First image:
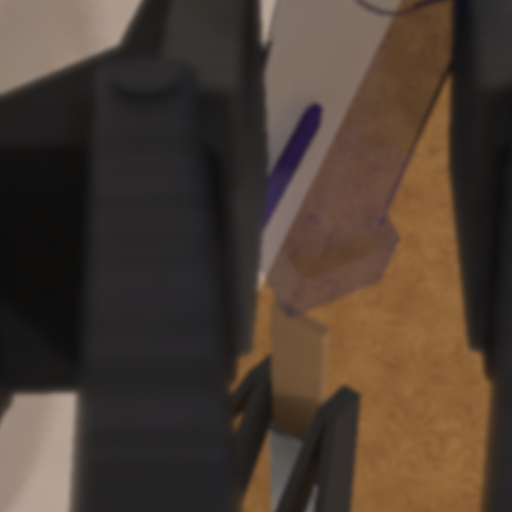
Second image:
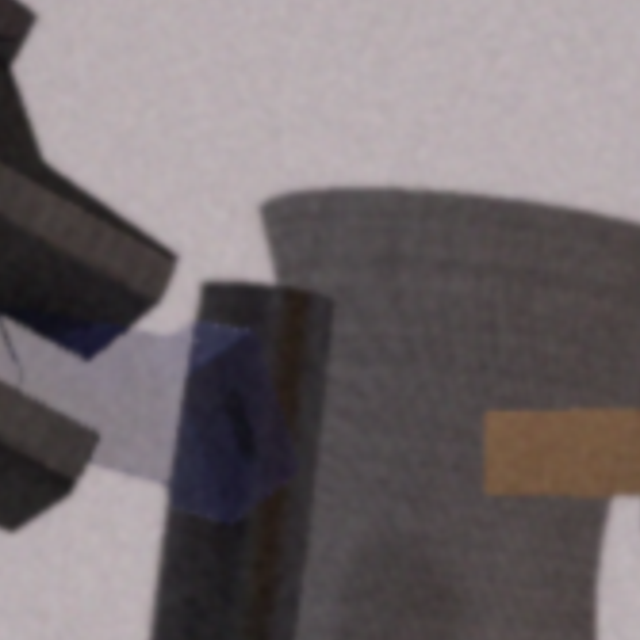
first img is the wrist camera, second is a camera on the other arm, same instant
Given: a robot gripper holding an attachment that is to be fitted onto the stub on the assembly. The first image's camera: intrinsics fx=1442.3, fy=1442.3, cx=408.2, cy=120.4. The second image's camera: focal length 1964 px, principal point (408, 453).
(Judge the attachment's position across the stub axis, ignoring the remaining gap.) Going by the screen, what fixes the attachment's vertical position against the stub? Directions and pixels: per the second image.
Bring it lower
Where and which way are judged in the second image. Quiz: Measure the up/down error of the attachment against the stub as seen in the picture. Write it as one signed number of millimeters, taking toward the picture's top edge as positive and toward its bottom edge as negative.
+2.7 mm
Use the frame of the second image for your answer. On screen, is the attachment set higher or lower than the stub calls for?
higher
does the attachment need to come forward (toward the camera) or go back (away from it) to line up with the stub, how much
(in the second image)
back, 4.9 mm
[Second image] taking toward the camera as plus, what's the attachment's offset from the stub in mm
+4.9 mm
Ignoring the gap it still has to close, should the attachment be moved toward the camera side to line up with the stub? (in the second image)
No
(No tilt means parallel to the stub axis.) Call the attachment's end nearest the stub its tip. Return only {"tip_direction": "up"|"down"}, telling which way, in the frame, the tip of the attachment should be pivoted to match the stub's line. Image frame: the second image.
{"tip_direction": "up"}
